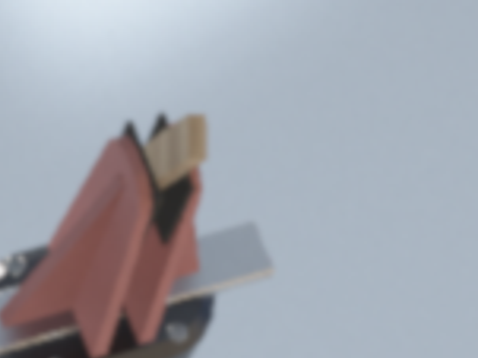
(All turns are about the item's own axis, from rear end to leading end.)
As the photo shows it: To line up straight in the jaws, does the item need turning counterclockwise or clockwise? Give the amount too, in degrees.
18° counterclockwise

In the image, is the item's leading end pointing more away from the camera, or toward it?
Toward

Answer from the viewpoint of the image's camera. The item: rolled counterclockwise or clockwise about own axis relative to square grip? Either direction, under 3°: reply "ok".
Clockwise
